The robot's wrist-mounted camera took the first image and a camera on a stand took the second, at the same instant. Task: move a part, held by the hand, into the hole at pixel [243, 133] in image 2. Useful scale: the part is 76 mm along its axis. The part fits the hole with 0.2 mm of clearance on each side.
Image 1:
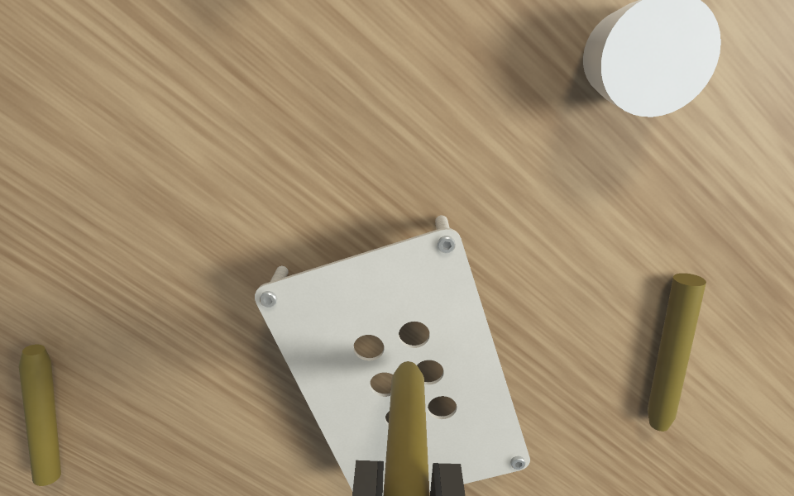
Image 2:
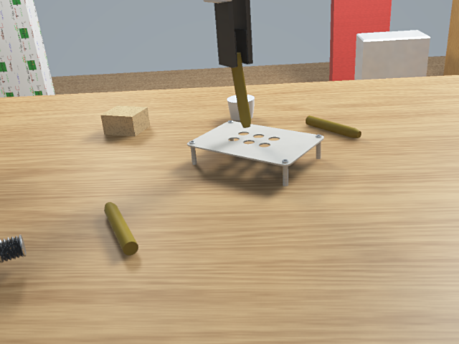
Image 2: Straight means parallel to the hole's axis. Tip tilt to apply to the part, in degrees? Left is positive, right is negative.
+6°
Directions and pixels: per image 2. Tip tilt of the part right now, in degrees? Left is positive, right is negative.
-6°
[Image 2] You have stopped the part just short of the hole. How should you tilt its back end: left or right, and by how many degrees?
Right, 6°
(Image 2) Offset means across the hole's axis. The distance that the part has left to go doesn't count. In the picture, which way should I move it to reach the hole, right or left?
left
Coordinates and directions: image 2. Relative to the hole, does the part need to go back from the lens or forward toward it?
Back from the lens, 9 mm.
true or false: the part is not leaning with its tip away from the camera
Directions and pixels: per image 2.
true
